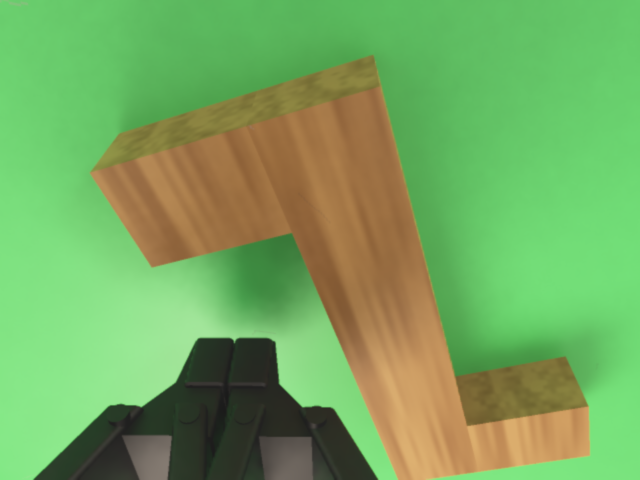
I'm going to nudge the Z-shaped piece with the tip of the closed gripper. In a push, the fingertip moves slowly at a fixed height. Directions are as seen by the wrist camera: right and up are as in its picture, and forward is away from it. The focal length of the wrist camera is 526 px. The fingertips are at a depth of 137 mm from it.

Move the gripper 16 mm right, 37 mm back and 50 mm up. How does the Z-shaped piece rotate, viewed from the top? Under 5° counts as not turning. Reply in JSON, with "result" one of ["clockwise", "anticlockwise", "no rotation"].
{"result": "clockwise"}

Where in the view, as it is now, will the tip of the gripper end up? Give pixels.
[291, 151]

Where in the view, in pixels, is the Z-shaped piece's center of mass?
[389, 318]

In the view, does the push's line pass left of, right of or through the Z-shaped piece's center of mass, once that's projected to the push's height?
Left of it
